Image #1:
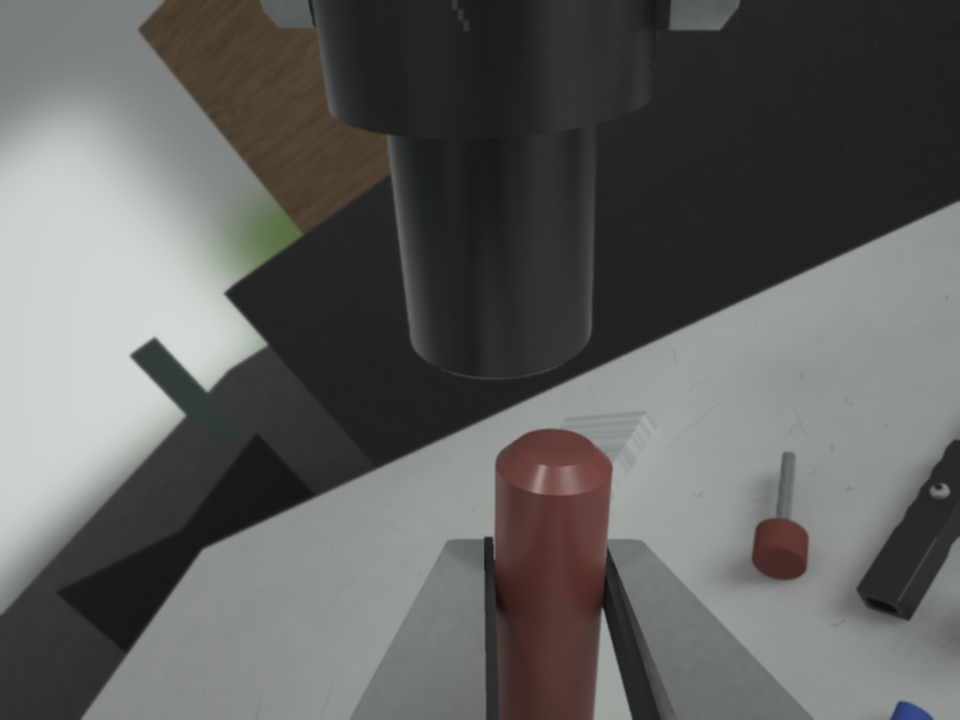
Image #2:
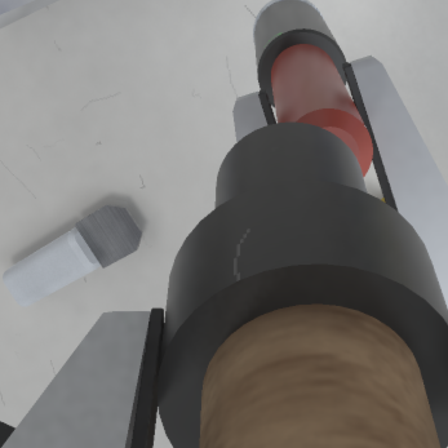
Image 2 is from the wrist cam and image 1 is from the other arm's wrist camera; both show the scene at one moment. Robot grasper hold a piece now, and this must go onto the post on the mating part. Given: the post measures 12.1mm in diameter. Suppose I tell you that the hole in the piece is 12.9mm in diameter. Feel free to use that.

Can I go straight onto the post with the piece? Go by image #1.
No. Tilt the piece's tail end 2° right and 10° farther from the camera, pivoting on its leading end. Move the piece 6 mm right and 1 mm closer to the camera. Then guide it straight on.
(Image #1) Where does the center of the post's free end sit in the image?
[554, 446]
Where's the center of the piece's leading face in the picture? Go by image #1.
[500, 330]
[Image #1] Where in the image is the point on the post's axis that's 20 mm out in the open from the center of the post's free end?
[562, 255]
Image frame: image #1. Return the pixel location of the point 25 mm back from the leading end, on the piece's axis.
[488, 62]
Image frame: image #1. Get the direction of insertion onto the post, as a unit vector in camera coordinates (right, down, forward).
[0.00, 0.93, 0.38]
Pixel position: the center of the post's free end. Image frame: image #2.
[329, 156]
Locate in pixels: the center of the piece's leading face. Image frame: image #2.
[289, 187]
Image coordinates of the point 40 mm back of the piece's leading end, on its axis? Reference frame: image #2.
[315, 423]
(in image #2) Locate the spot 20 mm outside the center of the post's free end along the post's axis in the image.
[344, 206]
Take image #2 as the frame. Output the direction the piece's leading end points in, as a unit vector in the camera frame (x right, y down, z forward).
[0.00, -0.38, 0.92]
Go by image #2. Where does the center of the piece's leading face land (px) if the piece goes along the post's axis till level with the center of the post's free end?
[285, 159]
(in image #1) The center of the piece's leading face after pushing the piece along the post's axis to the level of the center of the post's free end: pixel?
[499, 440]
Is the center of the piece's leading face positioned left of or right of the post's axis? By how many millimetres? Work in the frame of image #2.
Left, 6 mm
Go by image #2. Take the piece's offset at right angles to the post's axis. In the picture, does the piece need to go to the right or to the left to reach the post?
It needs to go to the right.
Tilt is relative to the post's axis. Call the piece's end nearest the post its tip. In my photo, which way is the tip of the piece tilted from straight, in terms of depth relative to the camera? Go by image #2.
Toward the camera
